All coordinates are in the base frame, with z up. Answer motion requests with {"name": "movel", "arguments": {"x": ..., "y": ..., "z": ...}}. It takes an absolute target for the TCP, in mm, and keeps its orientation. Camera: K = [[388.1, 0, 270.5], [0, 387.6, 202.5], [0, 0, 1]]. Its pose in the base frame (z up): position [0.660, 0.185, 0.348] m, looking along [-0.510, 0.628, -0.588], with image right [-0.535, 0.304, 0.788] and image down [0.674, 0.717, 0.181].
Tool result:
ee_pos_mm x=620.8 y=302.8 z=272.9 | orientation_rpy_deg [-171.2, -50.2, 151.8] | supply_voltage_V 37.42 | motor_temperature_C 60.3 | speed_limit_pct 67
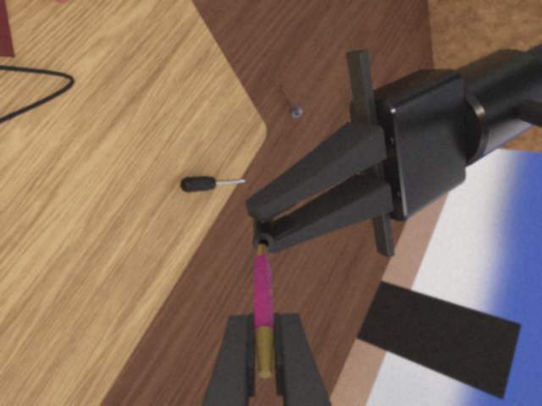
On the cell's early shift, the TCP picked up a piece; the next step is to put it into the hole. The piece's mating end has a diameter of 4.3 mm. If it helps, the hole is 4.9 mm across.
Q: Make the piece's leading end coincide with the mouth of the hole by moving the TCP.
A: {"name": "movel", "arguments": {"x": 617.9, "y": 303.6, "z": 271.6}}
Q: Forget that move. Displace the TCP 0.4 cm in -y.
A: {"name": "movel", "arguments": {"x": 620.8, "y": 298.8, "z": 272.9}}
